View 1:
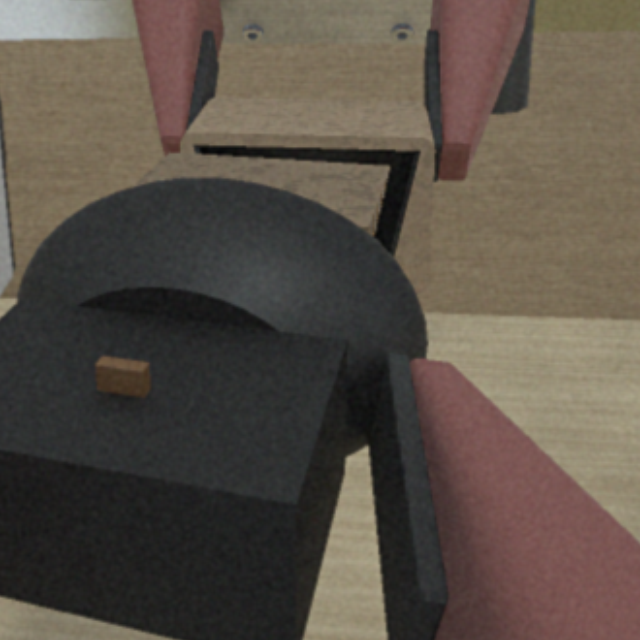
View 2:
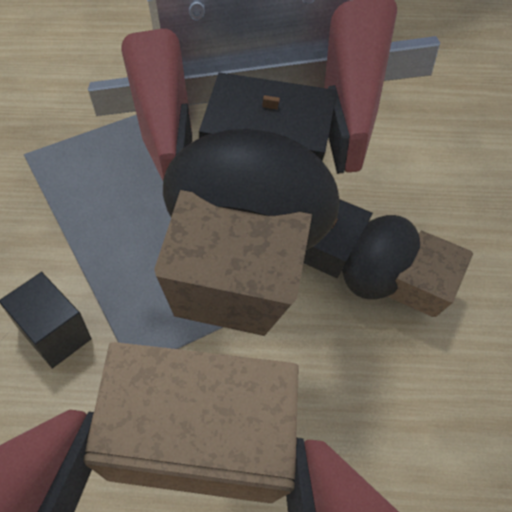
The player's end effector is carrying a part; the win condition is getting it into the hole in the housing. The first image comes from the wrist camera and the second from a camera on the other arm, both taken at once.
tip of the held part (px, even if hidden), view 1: [278, 217]
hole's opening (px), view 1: [303, 212]
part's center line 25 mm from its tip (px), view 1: [235, 286]
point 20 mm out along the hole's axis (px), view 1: [293, 260]
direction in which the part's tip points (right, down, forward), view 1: [0.34, -0.27, 0.90]
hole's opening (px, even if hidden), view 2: [201, 374]
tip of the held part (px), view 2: [220, 309]
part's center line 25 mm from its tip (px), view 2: [241, 227]
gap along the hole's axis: 15.2 mm
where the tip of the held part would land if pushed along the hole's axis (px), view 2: [213, 368]
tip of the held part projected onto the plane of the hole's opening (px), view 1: [287, 185]
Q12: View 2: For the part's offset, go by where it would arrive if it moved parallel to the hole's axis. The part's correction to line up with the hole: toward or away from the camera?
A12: Away
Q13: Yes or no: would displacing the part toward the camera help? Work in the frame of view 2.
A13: No
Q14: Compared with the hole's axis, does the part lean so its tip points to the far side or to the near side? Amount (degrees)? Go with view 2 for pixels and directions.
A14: 0°
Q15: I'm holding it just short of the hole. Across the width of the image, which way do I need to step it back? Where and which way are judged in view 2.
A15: To the left.
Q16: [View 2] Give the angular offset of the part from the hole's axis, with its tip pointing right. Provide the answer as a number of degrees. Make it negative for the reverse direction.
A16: -7
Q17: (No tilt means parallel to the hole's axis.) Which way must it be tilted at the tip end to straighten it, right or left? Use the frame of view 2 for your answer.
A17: right
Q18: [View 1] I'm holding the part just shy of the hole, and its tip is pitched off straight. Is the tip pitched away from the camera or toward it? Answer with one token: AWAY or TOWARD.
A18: TOWARD
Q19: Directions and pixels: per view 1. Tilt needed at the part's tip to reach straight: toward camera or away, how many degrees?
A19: Away, 2°
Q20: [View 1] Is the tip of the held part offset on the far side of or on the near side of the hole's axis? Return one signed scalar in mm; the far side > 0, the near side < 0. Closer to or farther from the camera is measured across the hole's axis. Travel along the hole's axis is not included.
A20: -4.0
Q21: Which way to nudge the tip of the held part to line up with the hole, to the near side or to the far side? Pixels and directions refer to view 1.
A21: far side
